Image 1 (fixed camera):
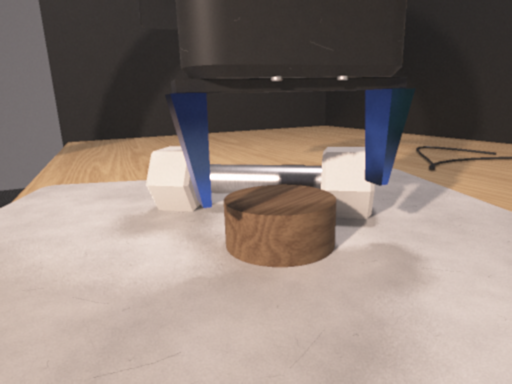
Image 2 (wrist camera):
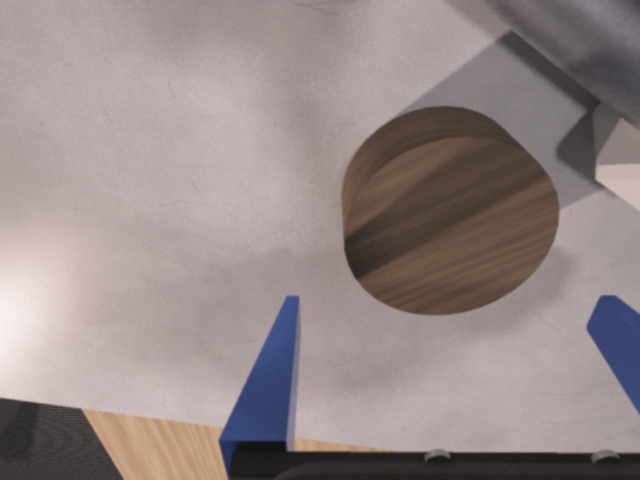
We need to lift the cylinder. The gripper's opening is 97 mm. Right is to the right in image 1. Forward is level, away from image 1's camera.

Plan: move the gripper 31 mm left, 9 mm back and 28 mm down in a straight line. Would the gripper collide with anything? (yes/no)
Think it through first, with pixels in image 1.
Path of the gripper's tip: (297, 193) to (241, 249)
Height above the table: 38 mm to 10 mm
After 25 mm, a finger hits the cylinder at (335, 197).
Answer: yes
